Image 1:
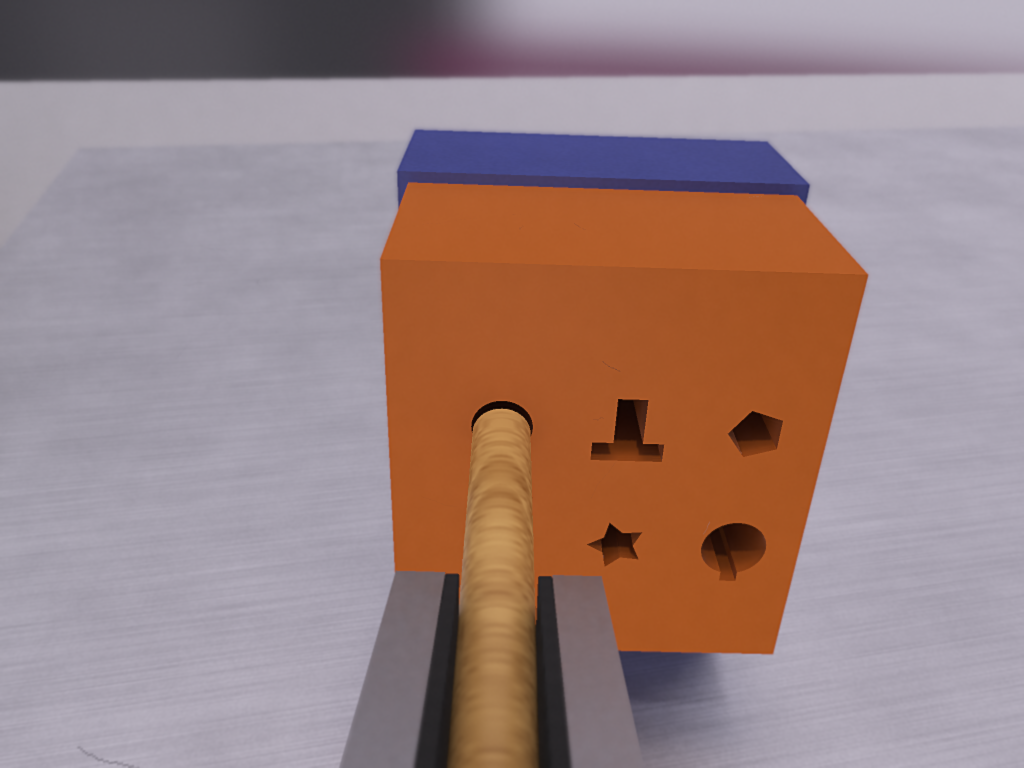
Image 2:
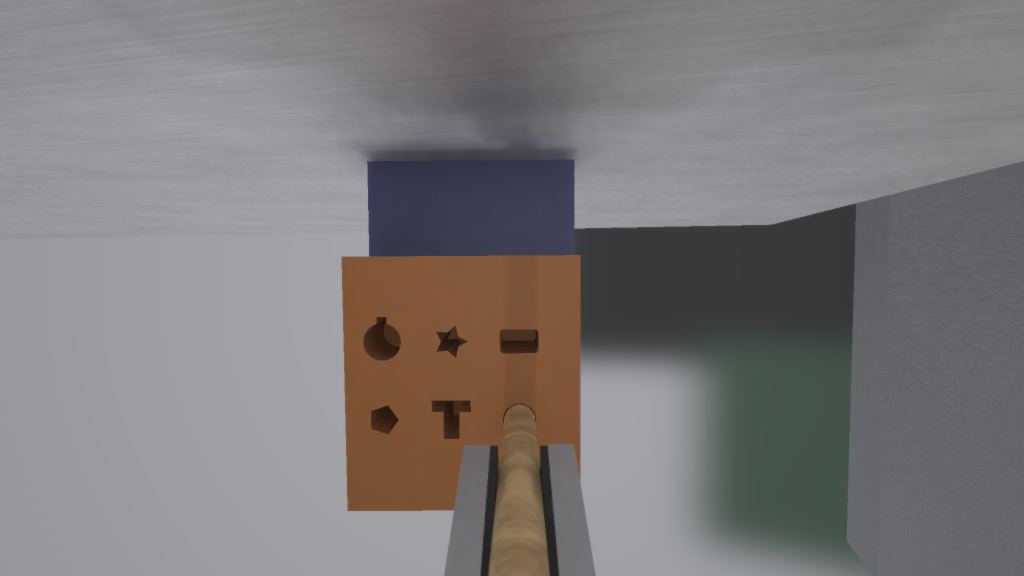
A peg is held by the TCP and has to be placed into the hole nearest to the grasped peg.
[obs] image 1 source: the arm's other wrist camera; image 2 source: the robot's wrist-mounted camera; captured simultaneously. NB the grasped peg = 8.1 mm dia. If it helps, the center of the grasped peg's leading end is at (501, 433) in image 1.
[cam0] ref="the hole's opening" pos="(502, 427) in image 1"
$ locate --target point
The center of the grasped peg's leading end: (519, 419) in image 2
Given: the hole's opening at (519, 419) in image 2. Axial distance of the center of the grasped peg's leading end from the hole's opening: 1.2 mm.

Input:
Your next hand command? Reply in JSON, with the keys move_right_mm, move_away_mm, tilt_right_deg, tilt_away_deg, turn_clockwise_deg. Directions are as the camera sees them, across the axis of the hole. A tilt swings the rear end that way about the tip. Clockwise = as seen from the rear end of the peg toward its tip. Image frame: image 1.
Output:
{"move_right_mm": 0.0, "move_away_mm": -0.3, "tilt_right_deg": 0, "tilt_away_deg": 0, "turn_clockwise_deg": 0}
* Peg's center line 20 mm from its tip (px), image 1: (499, 525)
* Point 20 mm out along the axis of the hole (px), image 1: (499, 516)
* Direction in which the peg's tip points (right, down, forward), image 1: [0.00, -0.50, 0.87]
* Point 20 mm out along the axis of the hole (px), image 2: (519, 445)
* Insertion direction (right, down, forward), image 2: [0.01, -0.06, 1.00]
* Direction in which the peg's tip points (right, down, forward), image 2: [0.02, -0.05, 1.00]
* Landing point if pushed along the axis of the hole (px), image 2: (519, 418)
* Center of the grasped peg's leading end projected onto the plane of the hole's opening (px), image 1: (501, 428)
